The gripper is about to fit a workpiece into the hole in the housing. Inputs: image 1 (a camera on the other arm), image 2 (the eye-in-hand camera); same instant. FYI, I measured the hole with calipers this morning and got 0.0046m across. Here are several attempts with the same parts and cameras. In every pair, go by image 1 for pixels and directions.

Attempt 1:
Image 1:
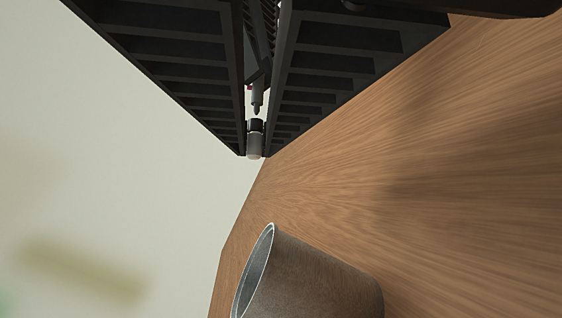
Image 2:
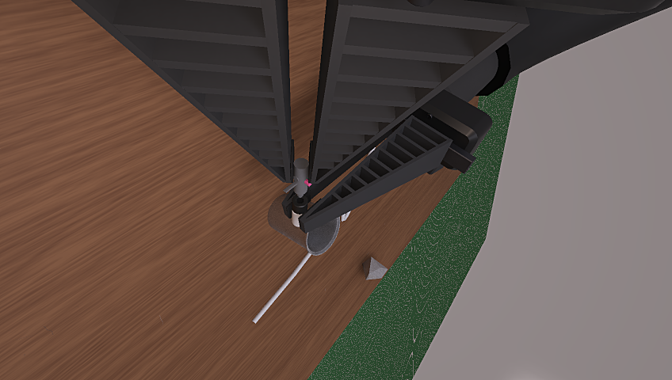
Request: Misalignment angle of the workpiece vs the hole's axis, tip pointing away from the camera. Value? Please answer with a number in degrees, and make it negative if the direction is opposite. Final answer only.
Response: 0
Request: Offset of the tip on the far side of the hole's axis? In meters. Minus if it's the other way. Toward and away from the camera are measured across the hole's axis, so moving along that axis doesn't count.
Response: 0.0000
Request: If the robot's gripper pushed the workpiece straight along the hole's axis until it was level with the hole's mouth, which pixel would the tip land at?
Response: (256, 120)
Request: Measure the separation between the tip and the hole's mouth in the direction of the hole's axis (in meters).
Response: 0.0037

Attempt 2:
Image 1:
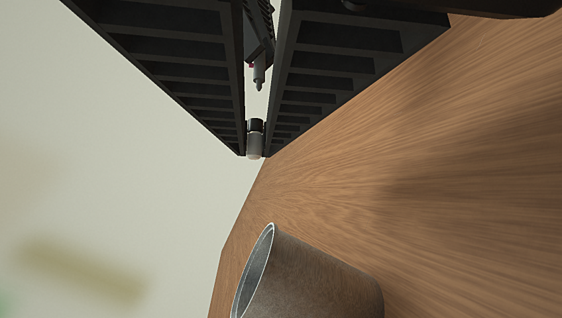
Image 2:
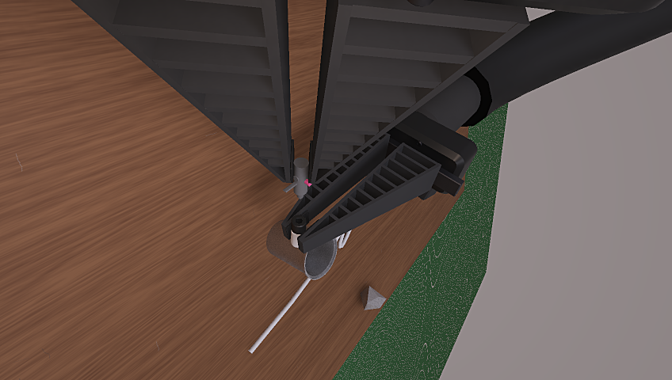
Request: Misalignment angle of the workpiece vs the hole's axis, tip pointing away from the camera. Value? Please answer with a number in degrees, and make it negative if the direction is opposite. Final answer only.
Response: -3
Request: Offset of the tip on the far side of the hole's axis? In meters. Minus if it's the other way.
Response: -0.0009
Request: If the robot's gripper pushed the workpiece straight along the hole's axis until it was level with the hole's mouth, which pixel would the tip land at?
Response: (257, 119)
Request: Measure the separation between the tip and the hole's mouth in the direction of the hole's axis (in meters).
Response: 0.0198
